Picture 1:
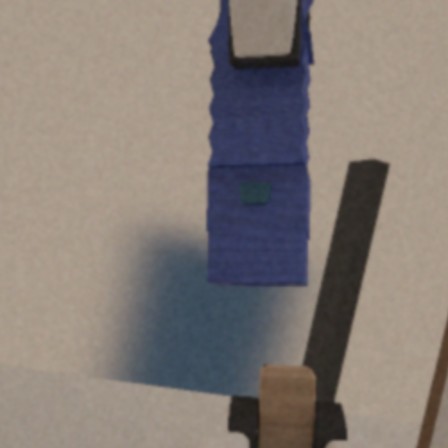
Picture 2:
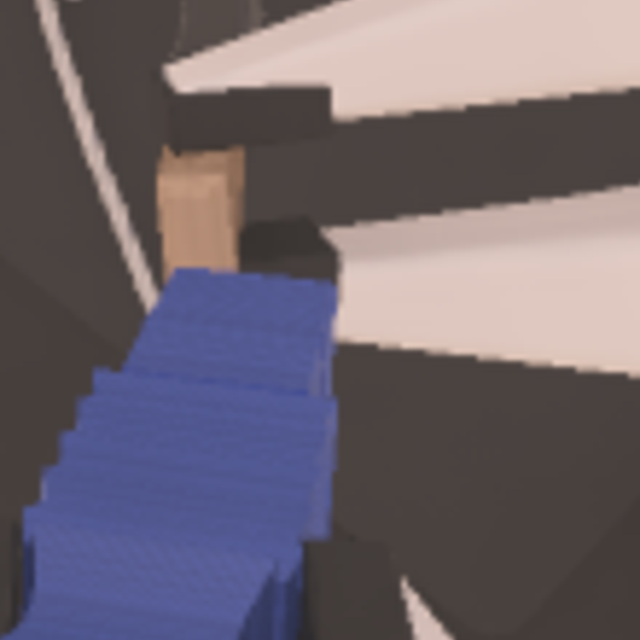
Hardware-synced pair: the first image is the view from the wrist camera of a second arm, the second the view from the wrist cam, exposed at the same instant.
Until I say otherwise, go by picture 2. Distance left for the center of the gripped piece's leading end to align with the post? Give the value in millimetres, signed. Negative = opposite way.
7.1
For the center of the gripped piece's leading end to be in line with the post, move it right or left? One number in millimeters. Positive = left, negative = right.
7.1
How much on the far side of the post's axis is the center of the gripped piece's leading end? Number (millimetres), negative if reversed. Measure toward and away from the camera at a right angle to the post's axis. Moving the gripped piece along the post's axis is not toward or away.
7.3
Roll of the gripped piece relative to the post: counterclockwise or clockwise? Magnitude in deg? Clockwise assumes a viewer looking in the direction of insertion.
8 degrees clockwise
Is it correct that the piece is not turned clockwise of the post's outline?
No
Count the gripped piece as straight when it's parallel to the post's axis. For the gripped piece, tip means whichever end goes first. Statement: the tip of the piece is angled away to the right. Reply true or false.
true
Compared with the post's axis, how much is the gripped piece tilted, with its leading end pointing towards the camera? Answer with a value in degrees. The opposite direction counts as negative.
2
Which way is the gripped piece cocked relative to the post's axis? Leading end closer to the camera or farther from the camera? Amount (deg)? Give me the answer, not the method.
2 degrees closer
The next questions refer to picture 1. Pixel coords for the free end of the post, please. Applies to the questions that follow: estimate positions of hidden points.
(287, 366)
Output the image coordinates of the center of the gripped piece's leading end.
(258, 284)
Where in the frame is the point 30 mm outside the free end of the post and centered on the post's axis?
(292, 253)
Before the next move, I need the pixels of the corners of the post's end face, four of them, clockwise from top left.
(263, 363), (309, 365), (312, 370), (264, 367)
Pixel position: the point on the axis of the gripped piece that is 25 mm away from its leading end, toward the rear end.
(260, 187)
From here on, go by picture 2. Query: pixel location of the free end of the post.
(195, 238)
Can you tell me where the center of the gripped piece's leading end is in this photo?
(248, 374)
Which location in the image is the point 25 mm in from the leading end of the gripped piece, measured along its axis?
(213, 479)
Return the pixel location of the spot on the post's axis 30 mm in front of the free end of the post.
(183, 333)
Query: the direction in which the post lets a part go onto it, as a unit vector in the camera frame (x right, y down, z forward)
[0.20, -0.29, 0.94]
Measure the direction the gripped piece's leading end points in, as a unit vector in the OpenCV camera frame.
[0.31, -0.32, 0.90]
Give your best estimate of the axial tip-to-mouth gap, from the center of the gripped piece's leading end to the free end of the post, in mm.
21.9
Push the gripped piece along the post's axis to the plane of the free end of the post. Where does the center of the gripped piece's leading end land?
(251, 302)
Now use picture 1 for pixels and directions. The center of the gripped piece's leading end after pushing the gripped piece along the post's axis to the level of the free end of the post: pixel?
(255, 369)
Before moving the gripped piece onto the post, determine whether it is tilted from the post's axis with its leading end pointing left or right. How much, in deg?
1 degree right
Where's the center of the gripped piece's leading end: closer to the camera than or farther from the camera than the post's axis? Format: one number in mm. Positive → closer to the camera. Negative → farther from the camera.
6.1
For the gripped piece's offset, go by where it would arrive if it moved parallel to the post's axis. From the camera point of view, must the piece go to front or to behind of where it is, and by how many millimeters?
To behind, 6.1 mm
